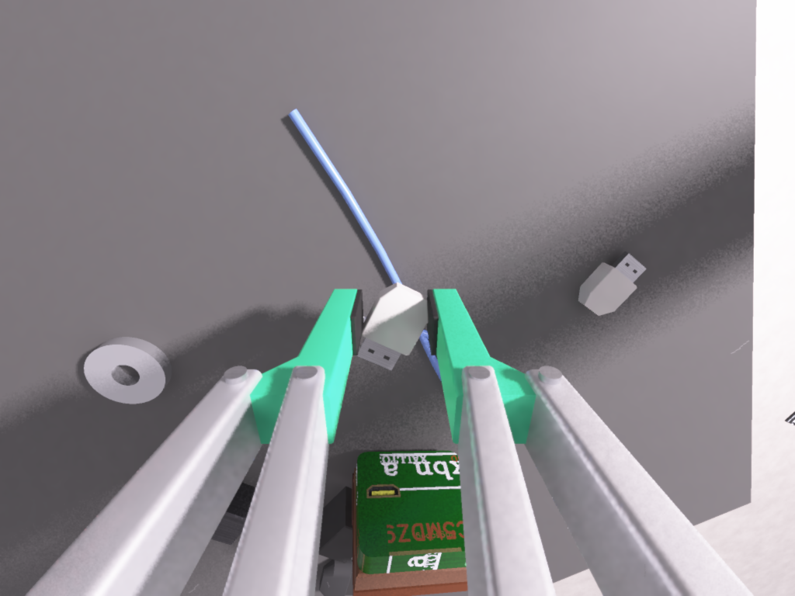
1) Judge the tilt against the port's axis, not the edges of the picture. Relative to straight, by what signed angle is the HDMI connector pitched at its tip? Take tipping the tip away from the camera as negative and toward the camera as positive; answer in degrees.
+6°

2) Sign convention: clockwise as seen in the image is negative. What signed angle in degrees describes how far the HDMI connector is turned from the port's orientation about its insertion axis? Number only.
-7

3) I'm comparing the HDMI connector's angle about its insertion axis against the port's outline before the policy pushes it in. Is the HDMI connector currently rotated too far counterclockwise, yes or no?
No.

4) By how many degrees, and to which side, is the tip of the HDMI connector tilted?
20° to the left

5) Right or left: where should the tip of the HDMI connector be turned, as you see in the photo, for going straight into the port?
right

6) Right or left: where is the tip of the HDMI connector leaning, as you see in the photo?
left

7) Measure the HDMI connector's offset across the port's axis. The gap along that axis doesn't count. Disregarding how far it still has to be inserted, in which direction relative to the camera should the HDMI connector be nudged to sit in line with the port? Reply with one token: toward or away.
away

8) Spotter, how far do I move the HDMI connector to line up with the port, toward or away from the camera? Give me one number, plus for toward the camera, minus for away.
-10 mm

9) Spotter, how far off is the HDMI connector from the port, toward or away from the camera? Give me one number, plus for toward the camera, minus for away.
+10 mm

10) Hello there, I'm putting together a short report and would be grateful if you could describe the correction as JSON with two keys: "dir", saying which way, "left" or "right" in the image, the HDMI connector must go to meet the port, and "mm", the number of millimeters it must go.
{"dir": "right", "mm": 11}

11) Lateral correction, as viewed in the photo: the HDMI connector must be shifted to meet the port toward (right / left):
Right
